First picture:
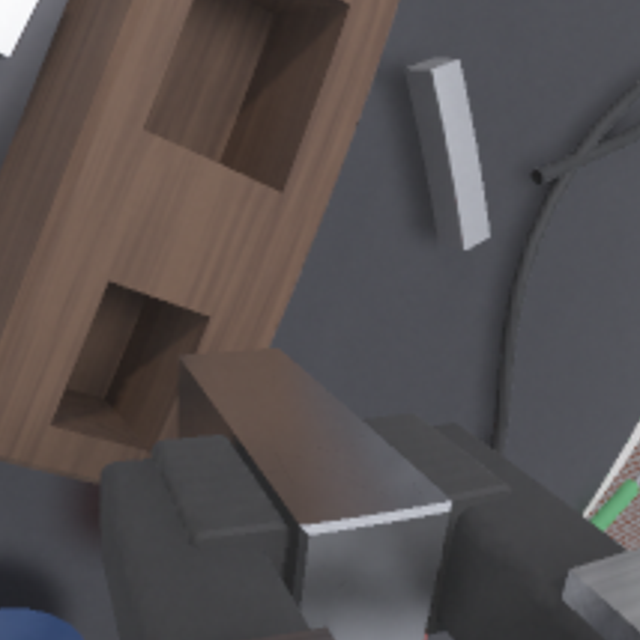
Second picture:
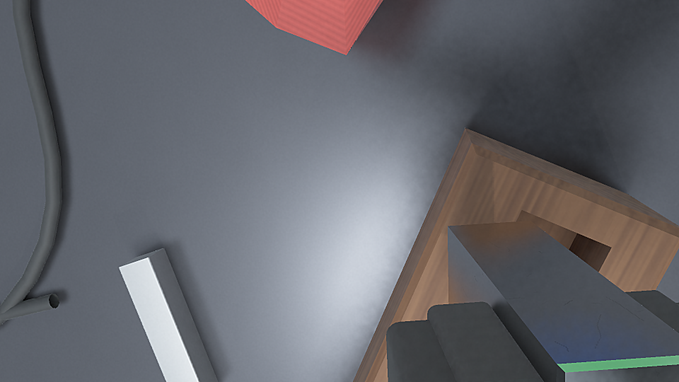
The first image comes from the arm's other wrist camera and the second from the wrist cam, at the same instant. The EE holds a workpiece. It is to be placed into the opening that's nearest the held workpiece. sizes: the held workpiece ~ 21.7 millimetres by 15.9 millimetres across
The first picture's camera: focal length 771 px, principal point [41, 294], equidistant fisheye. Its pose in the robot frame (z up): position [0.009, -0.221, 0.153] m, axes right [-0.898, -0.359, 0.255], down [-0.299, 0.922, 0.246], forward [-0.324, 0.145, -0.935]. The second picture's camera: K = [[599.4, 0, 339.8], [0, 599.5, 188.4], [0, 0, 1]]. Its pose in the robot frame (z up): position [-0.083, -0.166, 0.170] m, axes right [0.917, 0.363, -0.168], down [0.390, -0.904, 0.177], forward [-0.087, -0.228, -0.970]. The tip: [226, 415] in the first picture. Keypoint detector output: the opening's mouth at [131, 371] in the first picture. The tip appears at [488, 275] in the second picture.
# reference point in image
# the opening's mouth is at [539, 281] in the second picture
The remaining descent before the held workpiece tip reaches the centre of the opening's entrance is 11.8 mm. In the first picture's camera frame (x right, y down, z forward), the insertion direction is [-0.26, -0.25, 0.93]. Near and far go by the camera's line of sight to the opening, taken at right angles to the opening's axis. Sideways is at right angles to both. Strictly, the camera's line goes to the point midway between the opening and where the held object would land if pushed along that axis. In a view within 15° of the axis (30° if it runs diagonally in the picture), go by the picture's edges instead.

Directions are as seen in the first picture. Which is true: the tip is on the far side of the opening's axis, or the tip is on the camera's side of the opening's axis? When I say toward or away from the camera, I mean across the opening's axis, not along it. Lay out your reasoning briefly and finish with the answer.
The first picture: tip at [226, 415], opening at [131, 371]
The second picture: tip at [488, 275], opening at [539, 281]
Let g be the gap along the axis, d the offset away from the first picture's camera, and s the offset downward in the first picture
s ≈ -4.5 mm
In the first picture it looks 15.9 mm out along the axis: 0.49 g + 0.87 d + 0.03 s = 15.9
In the second picture it looks -4.6 mm out along the axis: 0.35 g - 0.88 d - 0.33 s = -4.6
Solving: g = 12.0 mm, d = 11.7 mm
Answer: Far side

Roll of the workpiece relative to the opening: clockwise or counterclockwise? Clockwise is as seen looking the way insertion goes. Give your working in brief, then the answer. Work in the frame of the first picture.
Across its tip, its midline runs from [181, 420] to [270, 411]
Matched to the opening, that would run from [185, 401] to [265, 429]
So it's rolled about 24° counterclockwise
Answer: Counterclockwise

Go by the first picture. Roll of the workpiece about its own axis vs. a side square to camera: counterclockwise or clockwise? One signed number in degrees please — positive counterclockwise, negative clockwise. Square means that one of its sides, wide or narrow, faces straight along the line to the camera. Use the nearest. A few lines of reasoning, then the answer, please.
Across its tip, its midline runs from [181, 420] to [270, 411]
Square to the camera, that would run from [189, 443] to [263, 388]
So it's rolled about 34° clockwise
Answer: -34

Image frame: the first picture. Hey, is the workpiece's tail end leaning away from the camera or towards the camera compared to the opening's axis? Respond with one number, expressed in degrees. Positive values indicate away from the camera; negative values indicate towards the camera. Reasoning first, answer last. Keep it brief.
If it were straight, the workpiece would be seen about 37° from end-on
It's seen about 27° from end-on
Its tail end leans 37 - 27 = 10° towards the camera, so its tip points away from the camera
Answer: -10
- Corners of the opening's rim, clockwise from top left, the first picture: [108, 280], [210, 316], [152, 452], [49, 425]
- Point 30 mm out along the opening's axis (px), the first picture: [214, 447]
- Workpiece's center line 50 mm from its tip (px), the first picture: [354, 593]
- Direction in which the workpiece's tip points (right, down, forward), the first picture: [-0.04, -0.22, 0.98]
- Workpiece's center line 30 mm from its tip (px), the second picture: [546, 349]
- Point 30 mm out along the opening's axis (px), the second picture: [567, 341]
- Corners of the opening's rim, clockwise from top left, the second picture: [521, 209], [611, 247], [556, 351], [471, 313]
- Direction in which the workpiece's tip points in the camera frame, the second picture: [-0.04, -0.22, 0.98]
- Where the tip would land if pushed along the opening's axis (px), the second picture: [484, 258]
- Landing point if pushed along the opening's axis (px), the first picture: [194, 389]
